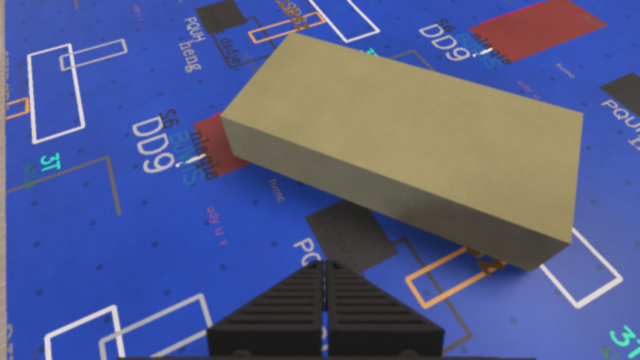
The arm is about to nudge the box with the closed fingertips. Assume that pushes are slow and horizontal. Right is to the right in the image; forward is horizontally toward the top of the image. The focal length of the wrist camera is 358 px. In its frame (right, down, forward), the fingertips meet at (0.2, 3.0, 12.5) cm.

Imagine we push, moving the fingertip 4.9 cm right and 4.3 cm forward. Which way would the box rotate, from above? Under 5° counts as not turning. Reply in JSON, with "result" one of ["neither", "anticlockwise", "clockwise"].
{"result": "anticlockwise"}

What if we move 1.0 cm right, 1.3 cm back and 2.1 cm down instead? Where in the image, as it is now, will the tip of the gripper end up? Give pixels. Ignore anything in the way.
(350, 318)

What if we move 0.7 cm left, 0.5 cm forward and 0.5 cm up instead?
(303, 247)

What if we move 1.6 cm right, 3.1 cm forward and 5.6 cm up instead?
(382, 79)

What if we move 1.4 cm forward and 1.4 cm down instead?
(324, 246)
